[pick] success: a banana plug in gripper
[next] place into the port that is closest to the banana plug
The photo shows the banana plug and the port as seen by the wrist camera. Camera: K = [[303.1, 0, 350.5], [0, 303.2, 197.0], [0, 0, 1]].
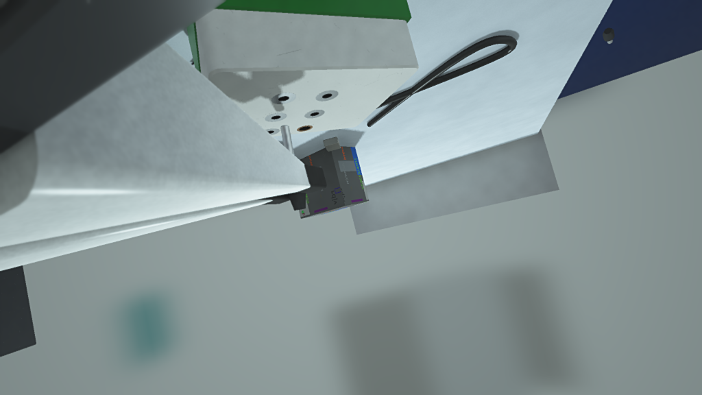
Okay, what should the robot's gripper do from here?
Tilt the banana plug's rear end 3.1° to the right and 6.3° nearer to the camera, pivoting on its leading end. Move the banana plug 3 mm to the left and 2 mm further from the camera. Then slide it straight in.

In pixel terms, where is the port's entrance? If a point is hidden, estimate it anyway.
[276, 117]

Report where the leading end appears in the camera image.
[284, 125]

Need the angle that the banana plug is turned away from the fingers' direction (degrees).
95.3°

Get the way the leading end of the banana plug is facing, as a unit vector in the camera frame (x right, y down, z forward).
[-0.18, -0.98, -0.03]

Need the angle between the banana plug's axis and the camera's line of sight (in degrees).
76.8°

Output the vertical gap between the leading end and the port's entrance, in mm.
5 mm

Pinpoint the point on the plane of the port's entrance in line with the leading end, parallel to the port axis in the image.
[281, 114]
